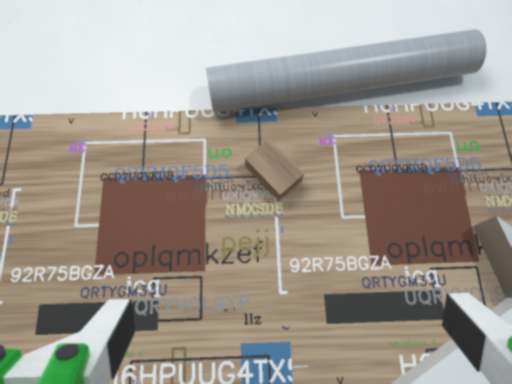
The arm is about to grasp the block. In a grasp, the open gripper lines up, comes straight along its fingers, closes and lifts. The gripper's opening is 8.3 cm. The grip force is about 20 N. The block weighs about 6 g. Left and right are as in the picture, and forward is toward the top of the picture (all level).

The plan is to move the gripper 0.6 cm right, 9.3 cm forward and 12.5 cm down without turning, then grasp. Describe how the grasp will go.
It's held firmly, and lifts cleanly.
